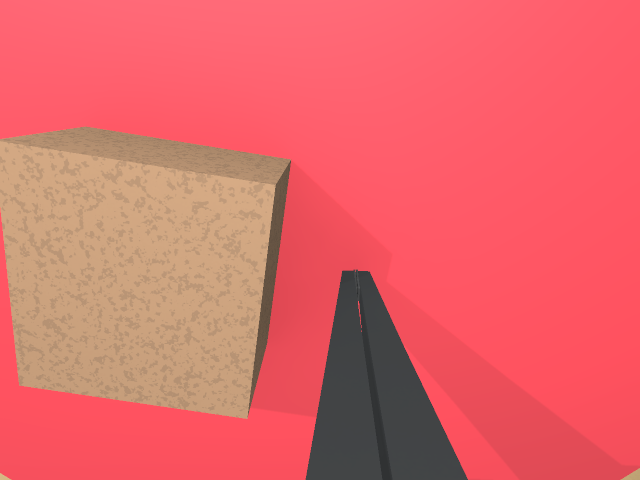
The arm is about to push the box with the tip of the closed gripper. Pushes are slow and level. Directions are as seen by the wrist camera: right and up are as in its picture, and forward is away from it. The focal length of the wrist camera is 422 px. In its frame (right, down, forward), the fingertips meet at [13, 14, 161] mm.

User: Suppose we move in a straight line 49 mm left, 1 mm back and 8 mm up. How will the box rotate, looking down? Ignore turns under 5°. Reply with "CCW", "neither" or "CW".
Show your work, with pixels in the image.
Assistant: The push goes from [355, 275] to [226, 255].
In the image, it goes mostly left.
The center of mass is at [162, 266]. Projected to the push's height, it's at [180, 248].
The push's line passes through the center of mass.
Pushing left, through the center of mass, slides it with almost no turn.
Answer: neither
